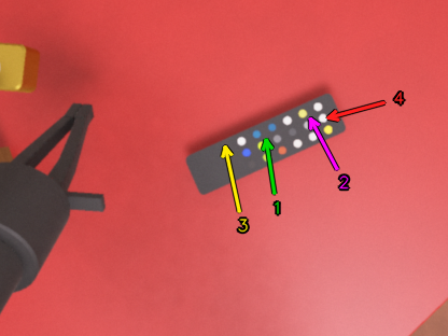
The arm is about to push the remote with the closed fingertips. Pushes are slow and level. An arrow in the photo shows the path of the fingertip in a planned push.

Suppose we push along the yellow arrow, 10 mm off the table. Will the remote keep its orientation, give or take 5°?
No
